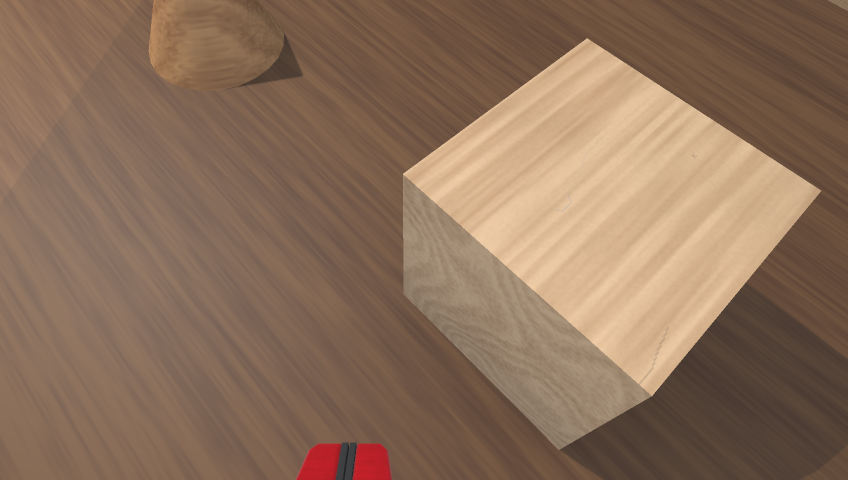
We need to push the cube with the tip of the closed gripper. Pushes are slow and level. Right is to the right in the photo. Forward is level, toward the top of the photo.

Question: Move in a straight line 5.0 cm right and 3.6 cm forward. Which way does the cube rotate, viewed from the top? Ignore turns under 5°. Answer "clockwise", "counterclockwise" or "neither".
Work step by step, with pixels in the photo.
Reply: The push goes from [349, 451] to [599, 272].
In the photo, it goes mostly right.
The center of mass is at [572, 252]. Projected to the push's height, it's at [586, 227].
The push's line passes below the center of mass.
Pushing right, below the center of mass, turns it counterclockwise.
Answer: counterclockwise

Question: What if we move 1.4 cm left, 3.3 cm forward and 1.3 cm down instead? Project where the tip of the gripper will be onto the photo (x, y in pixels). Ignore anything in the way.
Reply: [303, 304]

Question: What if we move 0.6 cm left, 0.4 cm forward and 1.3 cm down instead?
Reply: [324, 436]

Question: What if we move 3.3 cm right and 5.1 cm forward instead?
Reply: [512, 211]

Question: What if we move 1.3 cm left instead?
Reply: [274, 450]
